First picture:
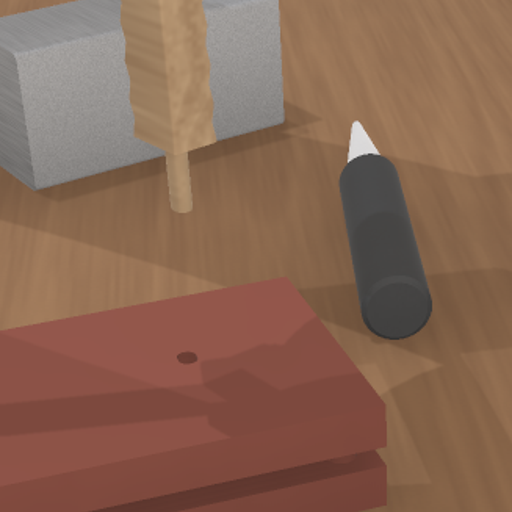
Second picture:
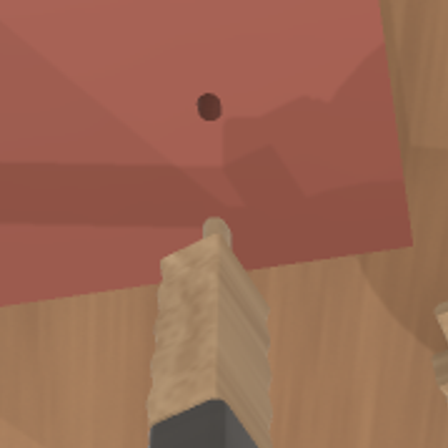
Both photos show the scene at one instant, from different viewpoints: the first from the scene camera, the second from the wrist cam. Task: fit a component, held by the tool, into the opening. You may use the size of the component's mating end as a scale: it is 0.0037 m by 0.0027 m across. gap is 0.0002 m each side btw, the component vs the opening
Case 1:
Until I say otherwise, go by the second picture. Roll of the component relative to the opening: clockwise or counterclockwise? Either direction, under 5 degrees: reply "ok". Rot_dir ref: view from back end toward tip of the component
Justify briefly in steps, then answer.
Across its tip, its midline runs from (206, 234) to (227, 224)
Matched to the opening, that would run from (205, 231) to (228, 228)
So it's rolled about 19° counterclockwise
Answer: Counterclockwise
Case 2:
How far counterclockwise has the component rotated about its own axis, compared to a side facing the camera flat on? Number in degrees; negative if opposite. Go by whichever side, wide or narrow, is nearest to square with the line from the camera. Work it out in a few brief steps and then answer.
Across its tip, its midline runs from (206, 234) to (227, 224)
Square to the camera, that would run from (205, 229) to (228, 230)
So it's rolled about 31° counterclockwise
Answer: 31
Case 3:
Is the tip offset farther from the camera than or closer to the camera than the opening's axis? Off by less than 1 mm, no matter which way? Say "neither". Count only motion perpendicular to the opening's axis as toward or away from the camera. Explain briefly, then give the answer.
The second picture: tip at (217, 229), opening at (209, 107)
The first picture: tip at (181, 208), opening at (187, 357)
Let g be the gap along the axis, d the offset away from the second picture's camera, and s the offset to the right in the second picture
s ≈ 1.3 mm
In the second picture it looks 13.8 mm out along the axis: 0.48 g + 0.88 d - 0.01 s = 13.8
In the first picture it looks 22.1 mm out along the axis: 0.88 g - 0.47 d + 0.01 s = 22.1
Solving: g = 25.9 mm, d = 1.6 mm
Answer: Farther
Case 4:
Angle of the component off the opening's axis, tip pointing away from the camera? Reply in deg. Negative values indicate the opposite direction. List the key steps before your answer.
If it were straight, the component would be seen about 33° from end-on
It's seen about 33° from end-on
Its back end leans 33 - 33 = 0°
Answer: 0
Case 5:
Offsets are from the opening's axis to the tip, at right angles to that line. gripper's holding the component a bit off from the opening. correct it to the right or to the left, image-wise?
to the left
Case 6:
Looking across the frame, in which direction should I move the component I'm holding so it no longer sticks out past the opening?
To the left.
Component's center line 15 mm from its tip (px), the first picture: (171, 109)
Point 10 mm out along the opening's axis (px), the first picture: (181, 301)
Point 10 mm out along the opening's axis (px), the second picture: (208, 145)
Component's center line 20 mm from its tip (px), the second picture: (213, 341)
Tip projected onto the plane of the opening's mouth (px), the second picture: (219, 119)
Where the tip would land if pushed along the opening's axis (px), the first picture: (196, 362)
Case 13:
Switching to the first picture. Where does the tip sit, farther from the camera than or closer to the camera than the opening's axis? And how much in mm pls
1.7 mm closer
